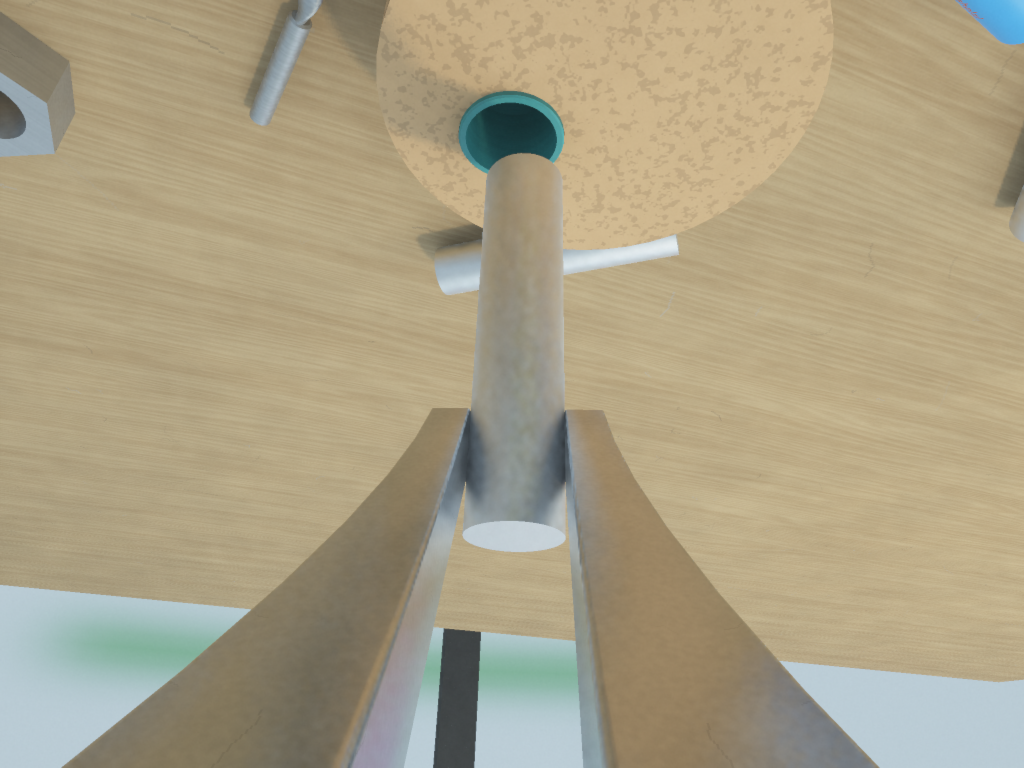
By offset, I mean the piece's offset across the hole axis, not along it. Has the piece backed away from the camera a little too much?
Yes
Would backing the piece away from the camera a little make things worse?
Yes
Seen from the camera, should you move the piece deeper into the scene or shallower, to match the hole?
Shallower
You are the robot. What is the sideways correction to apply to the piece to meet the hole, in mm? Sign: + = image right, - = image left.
-3 mm
